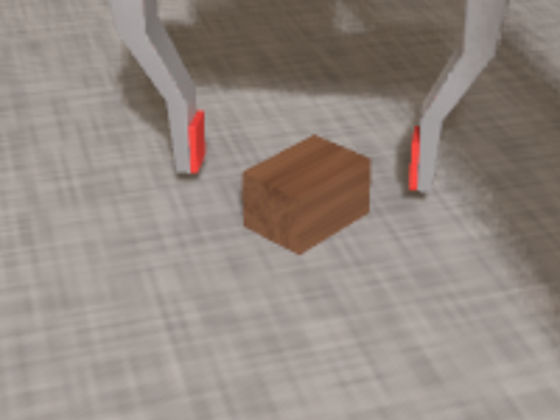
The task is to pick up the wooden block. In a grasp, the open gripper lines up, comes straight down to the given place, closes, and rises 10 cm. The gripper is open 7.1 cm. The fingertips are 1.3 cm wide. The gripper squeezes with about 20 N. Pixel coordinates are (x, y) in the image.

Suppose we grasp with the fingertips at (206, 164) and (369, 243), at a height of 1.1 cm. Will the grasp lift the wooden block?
Yes.
